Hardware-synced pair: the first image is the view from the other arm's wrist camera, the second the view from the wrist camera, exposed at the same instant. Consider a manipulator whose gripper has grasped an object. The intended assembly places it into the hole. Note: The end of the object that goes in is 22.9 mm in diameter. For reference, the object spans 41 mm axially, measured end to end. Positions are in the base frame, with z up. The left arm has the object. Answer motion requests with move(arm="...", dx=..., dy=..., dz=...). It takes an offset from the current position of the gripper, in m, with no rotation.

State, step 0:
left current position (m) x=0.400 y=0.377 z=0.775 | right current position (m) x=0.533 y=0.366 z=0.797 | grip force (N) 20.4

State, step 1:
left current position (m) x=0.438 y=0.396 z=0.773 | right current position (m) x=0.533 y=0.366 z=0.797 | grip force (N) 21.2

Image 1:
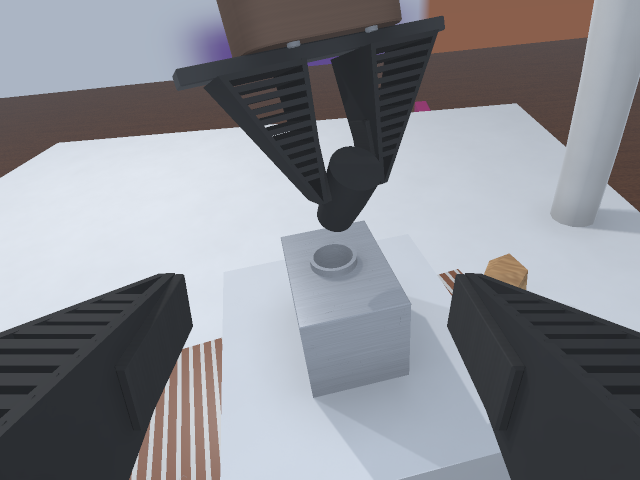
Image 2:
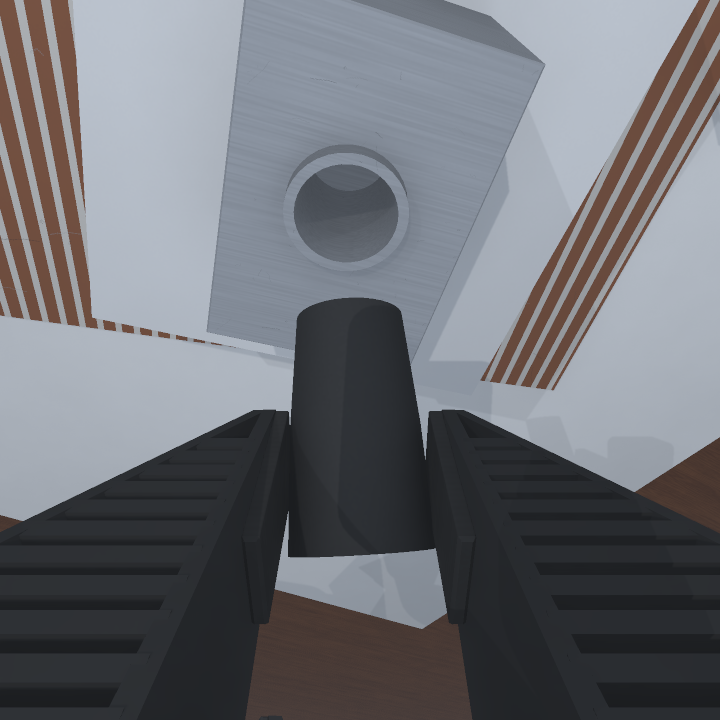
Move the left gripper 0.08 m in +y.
move(arm="left", dx=0.000, dy=0.080, dz=0.000)
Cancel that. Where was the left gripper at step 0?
x=0.400 y=0.377 z=0.775
